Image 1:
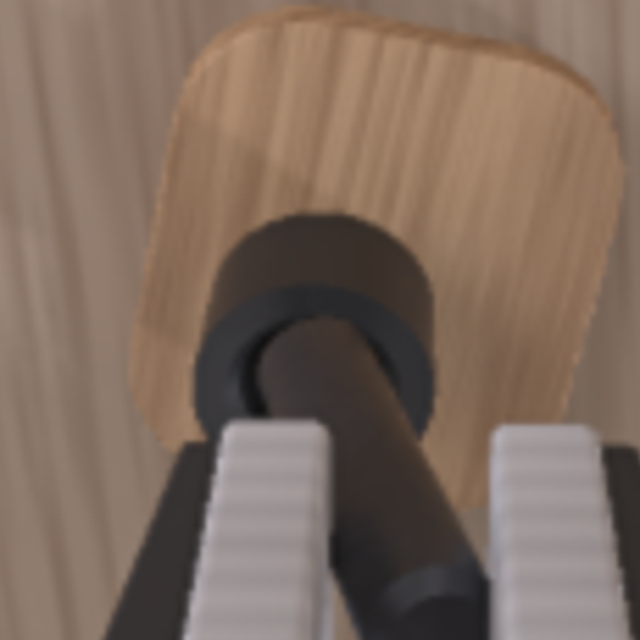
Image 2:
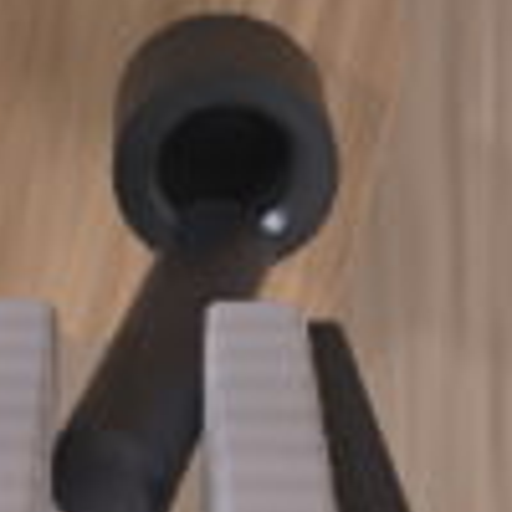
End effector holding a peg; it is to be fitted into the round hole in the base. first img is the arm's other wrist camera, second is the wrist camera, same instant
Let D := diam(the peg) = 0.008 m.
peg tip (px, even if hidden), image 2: (224,240)
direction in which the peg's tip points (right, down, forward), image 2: [0.27, -0.31, 0.91]
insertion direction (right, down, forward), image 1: [0.00, -0.34, 0.94]
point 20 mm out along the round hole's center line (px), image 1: (294,567)

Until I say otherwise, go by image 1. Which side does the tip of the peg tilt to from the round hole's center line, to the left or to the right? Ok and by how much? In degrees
16° left

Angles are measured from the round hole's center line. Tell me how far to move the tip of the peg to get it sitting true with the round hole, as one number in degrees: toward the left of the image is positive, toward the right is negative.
-16°
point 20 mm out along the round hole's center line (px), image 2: (240,313)
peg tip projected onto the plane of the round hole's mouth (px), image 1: (315,341)
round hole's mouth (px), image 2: (226,173)

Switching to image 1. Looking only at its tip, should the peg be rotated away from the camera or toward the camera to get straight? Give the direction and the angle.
Toward the camera, 3°

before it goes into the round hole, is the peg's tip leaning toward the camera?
no
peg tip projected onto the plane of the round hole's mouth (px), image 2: (222,222)

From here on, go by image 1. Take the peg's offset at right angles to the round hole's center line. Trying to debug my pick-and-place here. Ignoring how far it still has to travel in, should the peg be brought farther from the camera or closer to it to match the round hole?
Farther

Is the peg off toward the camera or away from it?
toward
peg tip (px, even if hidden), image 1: (312,362)
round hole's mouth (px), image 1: (313,391)
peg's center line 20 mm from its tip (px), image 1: (386,525)
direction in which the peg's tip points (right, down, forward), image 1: [-0.28, -0.31, 0.91]
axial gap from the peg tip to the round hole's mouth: 2.8 mm
